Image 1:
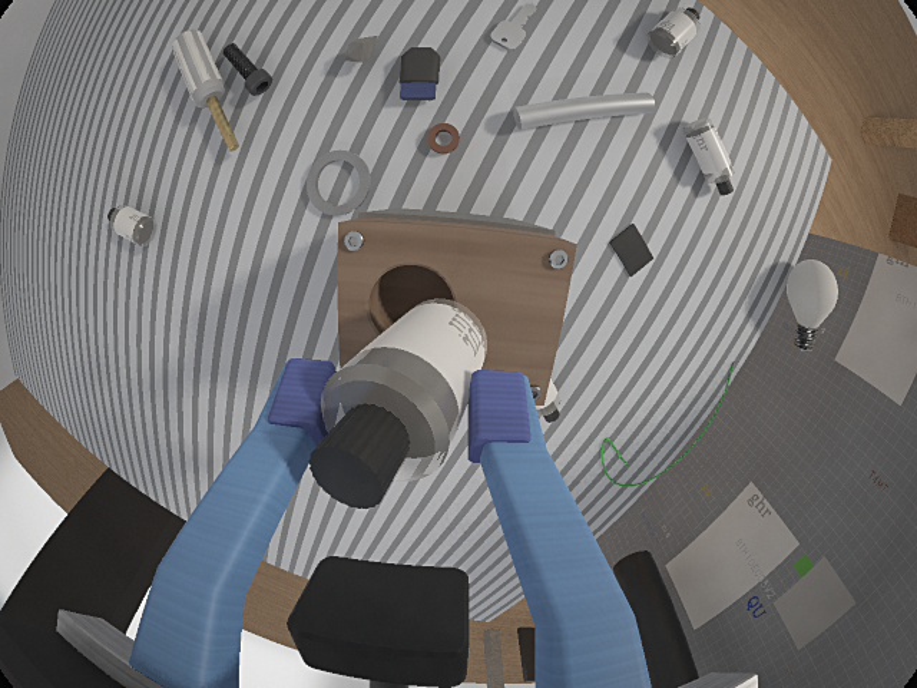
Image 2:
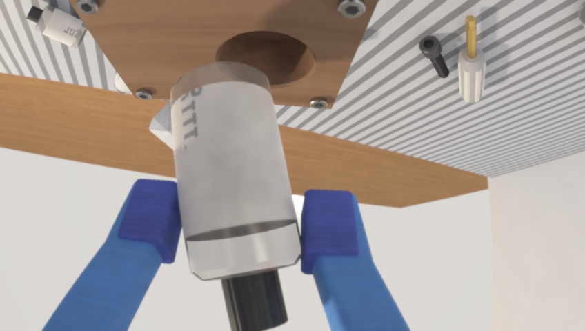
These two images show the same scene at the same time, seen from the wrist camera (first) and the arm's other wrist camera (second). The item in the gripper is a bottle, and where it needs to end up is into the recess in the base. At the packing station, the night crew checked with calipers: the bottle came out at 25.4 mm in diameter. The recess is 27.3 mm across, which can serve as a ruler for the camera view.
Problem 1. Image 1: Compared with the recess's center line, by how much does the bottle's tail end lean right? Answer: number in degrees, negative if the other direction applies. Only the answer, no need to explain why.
-14
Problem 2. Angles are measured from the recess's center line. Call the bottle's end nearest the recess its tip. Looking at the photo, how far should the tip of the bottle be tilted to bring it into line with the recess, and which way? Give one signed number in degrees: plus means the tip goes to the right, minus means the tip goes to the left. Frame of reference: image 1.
-14°
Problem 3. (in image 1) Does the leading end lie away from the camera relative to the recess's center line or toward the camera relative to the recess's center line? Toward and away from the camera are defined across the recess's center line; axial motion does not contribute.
away
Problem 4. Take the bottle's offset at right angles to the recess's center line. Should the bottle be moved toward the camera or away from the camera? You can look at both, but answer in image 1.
toward the camera
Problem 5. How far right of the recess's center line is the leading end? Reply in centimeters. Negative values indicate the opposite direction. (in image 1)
1.17
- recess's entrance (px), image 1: [410, 308]
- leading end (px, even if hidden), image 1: [444, 340]
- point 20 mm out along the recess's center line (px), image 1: [402, 331]
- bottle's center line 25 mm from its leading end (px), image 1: [415, 379]
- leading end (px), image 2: [219, 85]
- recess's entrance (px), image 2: [265, 63]
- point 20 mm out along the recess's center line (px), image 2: [260, 127]
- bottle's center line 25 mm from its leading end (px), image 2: [232, 179]
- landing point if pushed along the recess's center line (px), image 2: [225, 50]
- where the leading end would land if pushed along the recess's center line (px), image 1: [445, 326]
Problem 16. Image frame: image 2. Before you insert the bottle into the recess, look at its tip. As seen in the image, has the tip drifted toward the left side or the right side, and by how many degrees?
The left side, 14 degrees
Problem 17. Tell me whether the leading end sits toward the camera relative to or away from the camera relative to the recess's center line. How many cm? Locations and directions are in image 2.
toward, 0.37 cm
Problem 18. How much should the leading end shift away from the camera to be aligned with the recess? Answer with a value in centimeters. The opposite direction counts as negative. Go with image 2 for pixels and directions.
0.37
